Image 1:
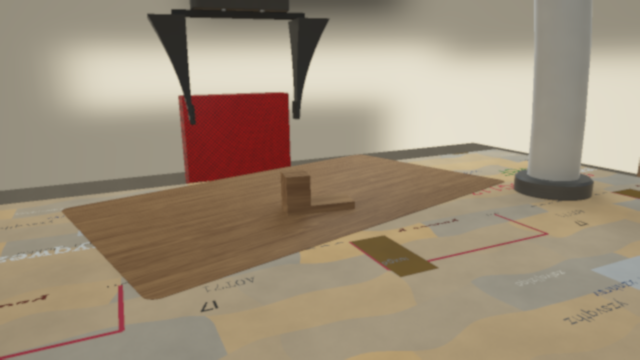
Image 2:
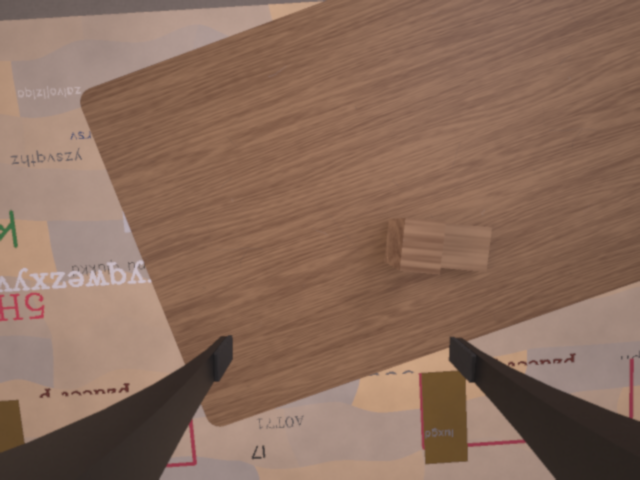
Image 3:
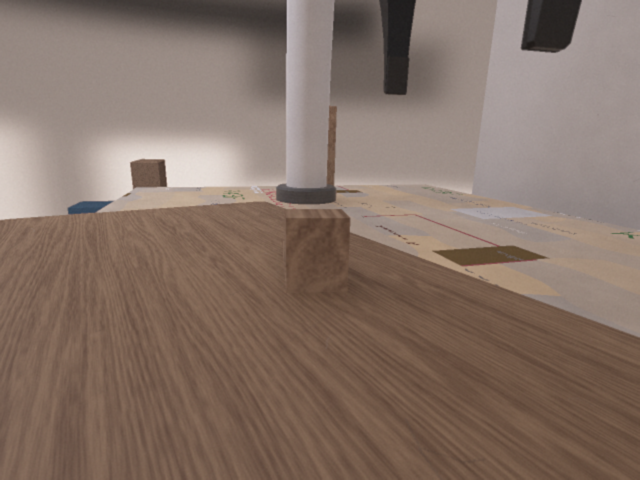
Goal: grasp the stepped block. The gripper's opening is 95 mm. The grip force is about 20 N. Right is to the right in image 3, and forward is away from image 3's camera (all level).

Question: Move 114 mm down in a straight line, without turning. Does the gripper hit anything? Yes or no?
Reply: Yes
